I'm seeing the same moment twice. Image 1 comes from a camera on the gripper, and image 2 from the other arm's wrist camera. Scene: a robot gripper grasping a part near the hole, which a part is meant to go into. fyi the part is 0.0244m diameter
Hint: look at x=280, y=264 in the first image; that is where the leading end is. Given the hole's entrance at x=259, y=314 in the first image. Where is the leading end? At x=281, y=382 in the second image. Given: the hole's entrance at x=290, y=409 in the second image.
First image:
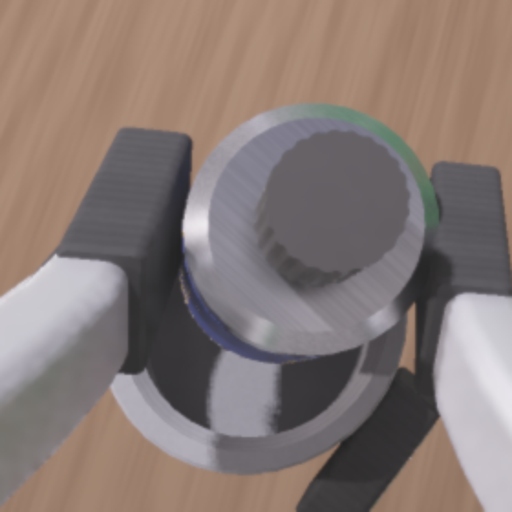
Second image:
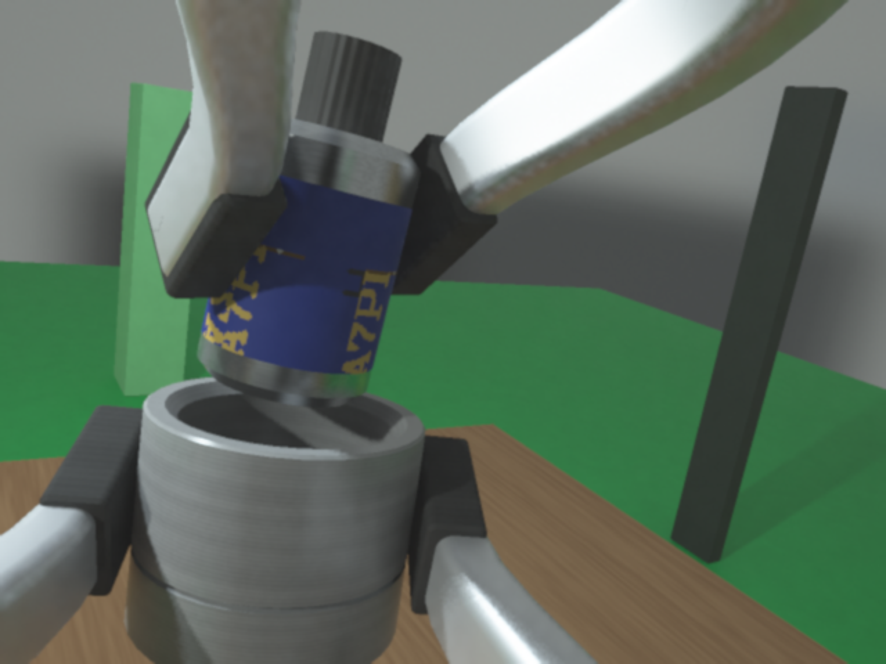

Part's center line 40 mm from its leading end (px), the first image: x=326, y=214
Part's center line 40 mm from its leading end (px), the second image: x=345, y=105
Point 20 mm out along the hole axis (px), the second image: x=307, y=265
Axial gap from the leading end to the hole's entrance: 2 mm
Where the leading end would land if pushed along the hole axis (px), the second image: x=279, y=397
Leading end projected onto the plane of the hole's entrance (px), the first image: x=280, y=267

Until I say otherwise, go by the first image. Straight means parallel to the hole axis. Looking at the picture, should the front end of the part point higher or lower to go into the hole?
lower

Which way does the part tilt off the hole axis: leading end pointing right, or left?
Left

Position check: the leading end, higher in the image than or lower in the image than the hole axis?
Higher

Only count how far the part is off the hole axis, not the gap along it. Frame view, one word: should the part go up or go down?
down
